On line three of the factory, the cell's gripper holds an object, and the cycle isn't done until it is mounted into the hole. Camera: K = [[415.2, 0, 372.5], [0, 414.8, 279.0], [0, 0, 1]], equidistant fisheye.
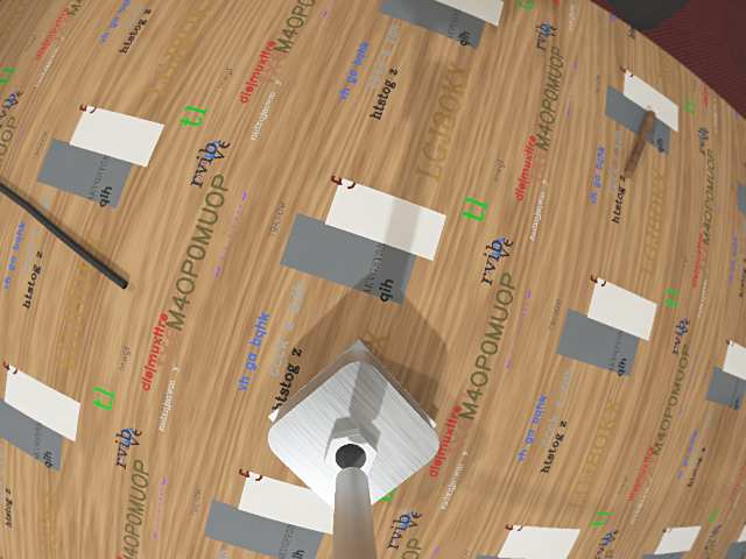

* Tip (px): (351, 481)
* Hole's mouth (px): (350, 457)
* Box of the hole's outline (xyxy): [334, 443, 366, 471]
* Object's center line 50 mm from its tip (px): (353, 539)
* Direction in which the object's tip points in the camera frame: [-0.06, 0.03, 1.00]
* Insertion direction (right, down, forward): [-0.06, -0.03, 1.00]
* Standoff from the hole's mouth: 0.0184 m
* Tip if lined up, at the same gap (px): (351, 474)
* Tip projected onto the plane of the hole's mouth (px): (351, 463)

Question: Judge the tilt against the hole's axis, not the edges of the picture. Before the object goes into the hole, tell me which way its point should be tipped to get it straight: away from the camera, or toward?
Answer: Toward

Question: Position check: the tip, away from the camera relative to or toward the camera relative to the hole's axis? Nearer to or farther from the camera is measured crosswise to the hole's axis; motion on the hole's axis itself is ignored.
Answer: Away

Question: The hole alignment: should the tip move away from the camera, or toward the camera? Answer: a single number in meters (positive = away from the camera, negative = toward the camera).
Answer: -0.0036
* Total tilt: 3.4°
